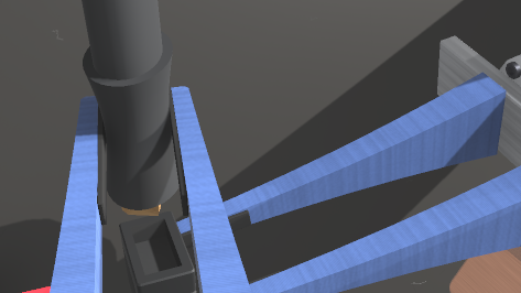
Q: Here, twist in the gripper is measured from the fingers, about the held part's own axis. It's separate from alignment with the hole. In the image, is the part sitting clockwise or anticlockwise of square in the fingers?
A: clockwise
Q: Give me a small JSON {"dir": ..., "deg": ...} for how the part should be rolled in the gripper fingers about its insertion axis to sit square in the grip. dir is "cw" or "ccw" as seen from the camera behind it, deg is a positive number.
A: {"dir": "ccw", "deg": 13}
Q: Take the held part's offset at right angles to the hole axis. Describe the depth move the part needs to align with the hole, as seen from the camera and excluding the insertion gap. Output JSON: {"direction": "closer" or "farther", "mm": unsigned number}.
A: {"direction": "closer", "mm": 1.9}
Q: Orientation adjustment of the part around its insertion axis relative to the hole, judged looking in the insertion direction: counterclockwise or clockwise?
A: counterclockwise
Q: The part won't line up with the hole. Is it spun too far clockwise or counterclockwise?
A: It's spun 23° too far clockwise.
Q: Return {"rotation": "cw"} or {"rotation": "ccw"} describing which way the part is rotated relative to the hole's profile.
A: {"rotation": "cw"}
